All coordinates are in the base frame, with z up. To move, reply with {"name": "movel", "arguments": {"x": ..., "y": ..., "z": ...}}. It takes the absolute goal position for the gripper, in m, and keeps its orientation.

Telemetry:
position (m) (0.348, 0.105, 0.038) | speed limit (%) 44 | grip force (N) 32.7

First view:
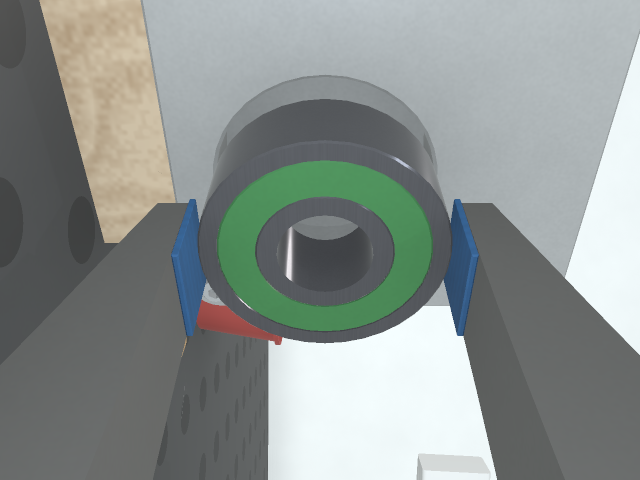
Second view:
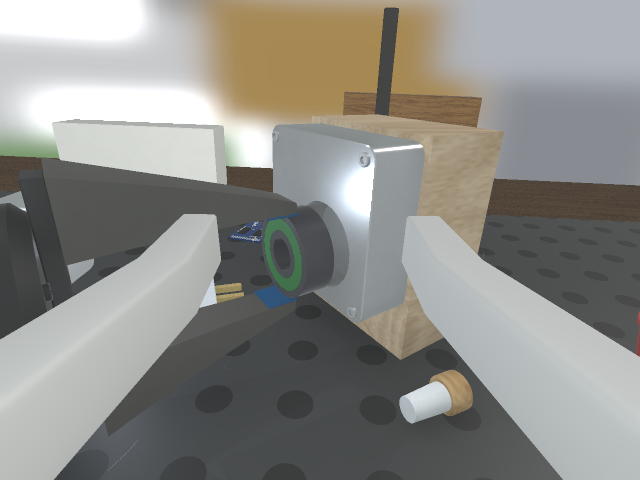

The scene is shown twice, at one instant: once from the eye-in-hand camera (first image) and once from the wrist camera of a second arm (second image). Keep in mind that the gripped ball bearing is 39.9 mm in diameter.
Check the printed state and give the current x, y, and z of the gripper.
(0.348, 0.105, 0.038)
